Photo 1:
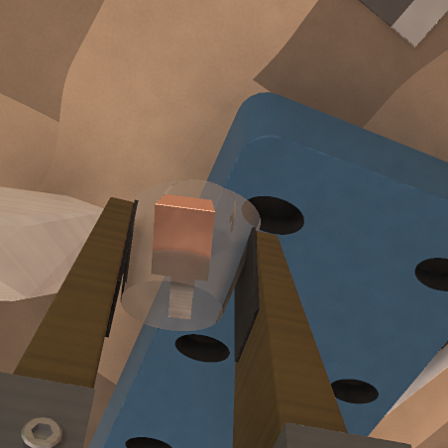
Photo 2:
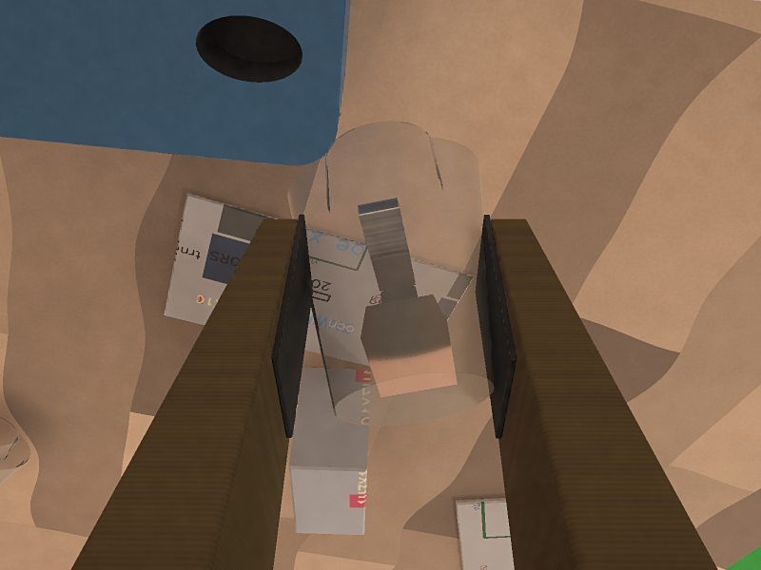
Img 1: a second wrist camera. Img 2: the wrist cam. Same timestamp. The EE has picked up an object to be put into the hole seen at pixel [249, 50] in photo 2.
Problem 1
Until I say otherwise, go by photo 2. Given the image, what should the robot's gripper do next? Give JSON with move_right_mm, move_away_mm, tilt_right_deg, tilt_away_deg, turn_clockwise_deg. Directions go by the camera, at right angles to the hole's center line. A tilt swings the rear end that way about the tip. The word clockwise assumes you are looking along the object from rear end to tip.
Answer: {"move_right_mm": -22.8, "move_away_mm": -3.0, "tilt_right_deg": -8, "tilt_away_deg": -5, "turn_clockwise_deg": 16}
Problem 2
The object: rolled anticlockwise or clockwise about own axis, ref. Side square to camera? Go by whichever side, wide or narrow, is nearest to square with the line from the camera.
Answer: Anticlockwise
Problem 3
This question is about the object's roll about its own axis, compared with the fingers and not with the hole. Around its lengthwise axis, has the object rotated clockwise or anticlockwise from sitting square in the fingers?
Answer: Anticlockwise
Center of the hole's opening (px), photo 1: (273, 215)
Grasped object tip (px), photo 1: (200, 200)
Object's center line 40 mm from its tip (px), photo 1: (175, 292)
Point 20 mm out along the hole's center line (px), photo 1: (277, 262)
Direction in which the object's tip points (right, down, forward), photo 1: [0.04, -0.49, 0.87]
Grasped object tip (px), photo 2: (378, 148)
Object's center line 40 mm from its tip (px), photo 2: (408, 366)
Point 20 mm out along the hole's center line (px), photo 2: (224, 106)
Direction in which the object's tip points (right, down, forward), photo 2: [-0.09, -0.75, 0.66]
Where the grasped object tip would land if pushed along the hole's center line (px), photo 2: (380, 103)
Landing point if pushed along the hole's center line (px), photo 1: (202, 166)
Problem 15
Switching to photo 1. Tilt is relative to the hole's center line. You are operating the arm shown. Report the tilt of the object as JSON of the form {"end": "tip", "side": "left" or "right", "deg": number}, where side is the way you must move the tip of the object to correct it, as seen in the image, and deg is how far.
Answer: {"end": "tip", "side": "left", "deg": 4}
